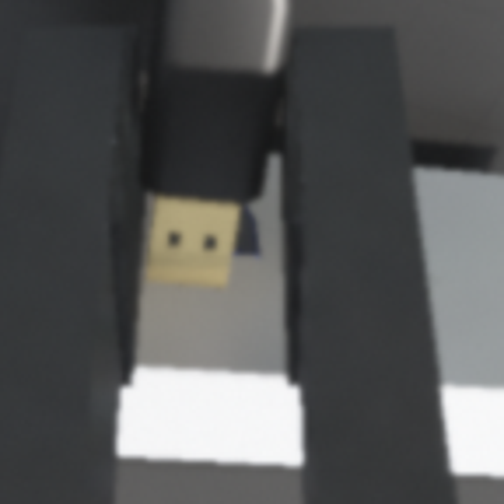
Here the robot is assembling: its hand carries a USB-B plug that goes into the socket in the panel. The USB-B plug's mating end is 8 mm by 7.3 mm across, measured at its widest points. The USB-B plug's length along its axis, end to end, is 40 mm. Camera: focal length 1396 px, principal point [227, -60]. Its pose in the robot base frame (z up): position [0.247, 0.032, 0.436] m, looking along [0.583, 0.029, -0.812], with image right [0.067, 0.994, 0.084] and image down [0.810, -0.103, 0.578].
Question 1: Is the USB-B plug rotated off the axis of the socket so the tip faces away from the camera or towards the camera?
Towards
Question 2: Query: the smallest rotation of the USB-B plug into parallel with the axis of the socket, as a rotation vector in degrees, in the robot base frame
[2, 8, -3]
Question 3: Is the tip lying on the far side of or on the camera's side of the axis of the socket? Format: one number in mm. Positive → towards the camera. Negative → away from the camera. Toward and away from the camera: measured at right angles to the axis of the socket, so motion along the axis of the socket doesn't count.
9
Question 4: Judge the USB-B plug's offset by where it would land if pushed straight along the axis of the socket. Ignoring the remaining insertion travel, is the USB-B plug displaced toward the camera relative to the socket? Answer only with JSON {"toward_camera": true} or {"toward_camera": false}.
{"toward_camera": true}
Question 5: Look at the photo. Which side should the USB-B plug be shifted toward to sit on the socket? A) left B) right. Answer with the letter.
B
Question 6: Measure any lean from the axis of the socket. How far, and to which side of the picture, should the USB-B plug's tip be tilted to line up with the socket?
6° to the left
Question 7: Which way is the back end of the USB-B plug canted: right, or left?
It's canted left.
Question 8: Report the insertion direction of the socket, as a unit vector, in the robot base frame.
[0.96, -0.27, 0.00]
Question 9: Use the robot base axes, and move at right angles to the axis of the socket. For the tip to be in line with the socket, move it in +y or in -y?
+y
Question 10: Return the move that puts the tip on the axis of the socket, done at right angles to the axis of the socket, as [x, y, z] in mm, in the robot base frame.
[1.0, 3.7, -7.8]
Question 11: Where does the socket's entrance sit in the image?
[213, 221]
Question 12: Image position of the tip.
[185, 263]
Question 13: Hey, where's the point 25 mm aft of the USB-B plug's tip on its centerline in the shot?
[217, 52]
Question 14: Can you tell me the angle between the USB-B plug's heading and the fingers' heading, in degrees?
102 degrees
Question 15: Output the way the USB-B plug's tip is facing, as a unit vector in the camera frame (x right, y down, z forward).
[-0.13, 0.89, 0.43]
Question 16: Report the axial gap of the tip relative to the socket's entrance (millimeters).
2 mm
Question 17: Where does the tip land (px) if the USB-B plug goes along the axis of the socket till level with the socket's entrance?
[182, 274]
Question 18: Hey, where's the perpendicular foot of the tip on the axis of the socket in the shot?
[216, 210]
